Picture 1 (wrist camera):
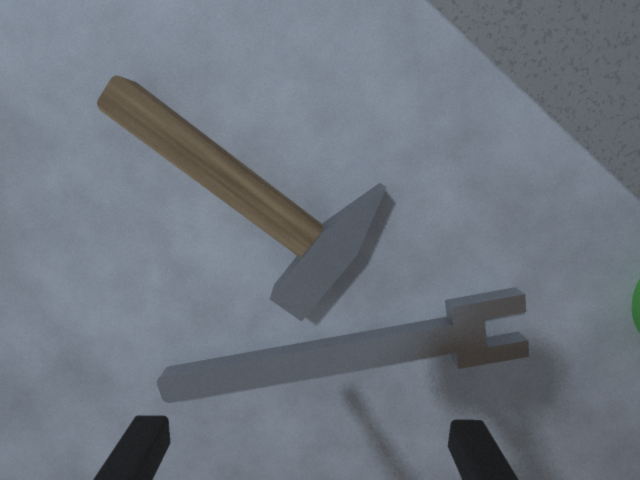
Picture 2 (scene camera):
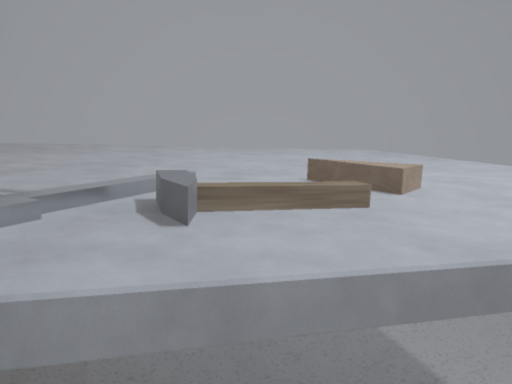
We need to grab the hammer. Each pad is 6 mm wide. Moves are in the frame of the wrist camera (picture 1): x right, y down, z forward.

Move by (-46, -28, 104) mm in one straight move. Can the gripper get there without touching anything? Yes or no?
Yes
